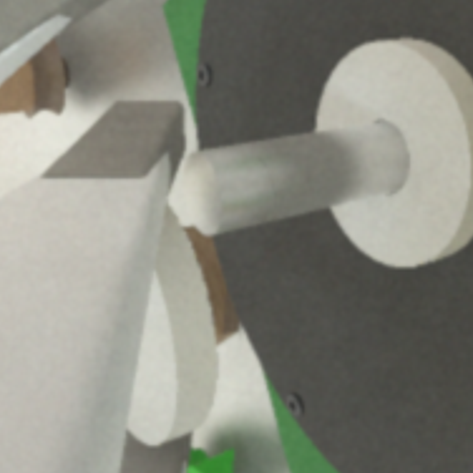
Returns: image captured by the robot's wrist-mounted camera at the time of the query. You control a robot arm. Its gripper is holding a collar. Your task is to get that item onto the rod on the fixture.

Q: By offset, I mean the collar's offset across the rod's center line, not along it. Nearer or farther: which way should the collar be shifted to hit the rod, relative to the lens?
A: Nearer
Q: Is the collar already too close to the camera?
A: No
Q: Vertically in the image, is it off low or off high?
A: Low
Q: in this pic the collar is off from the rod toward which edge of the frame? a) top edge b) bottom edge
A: b
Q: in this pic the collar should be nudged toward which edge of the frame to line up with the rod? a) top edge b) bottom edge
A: a
